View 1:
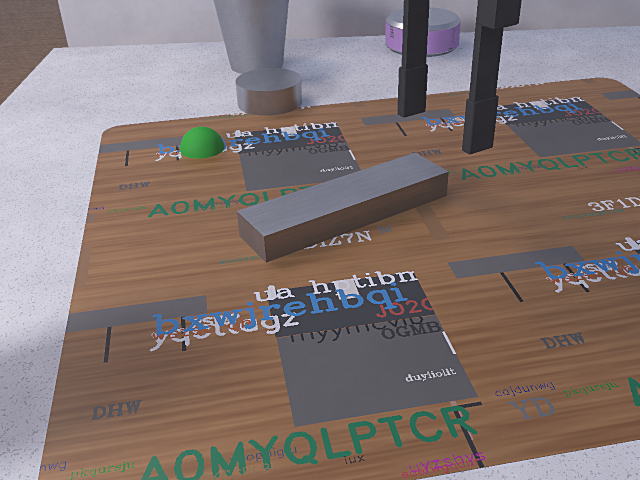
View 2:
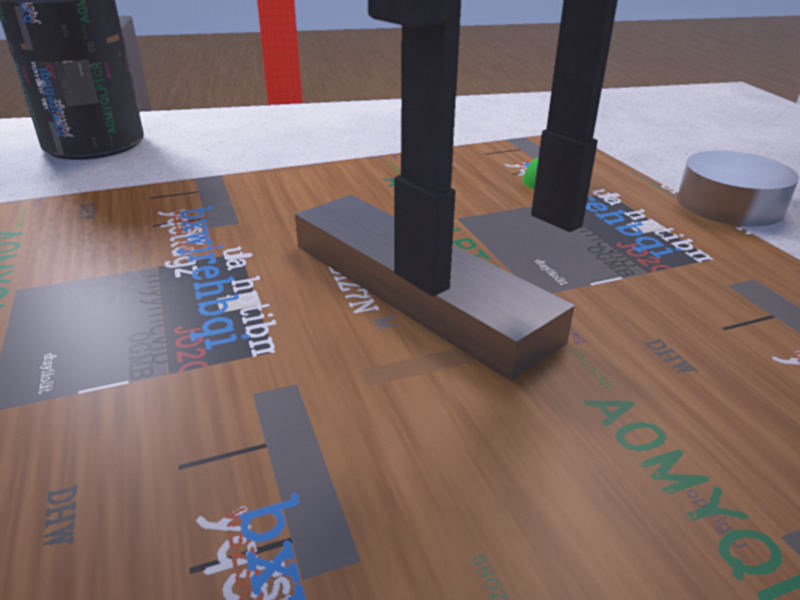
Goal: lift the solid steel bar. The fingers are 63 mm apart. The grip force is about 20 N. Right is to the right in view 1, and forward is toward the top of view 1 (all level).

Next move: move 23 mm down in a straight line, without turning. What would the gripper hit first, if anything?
Nothing
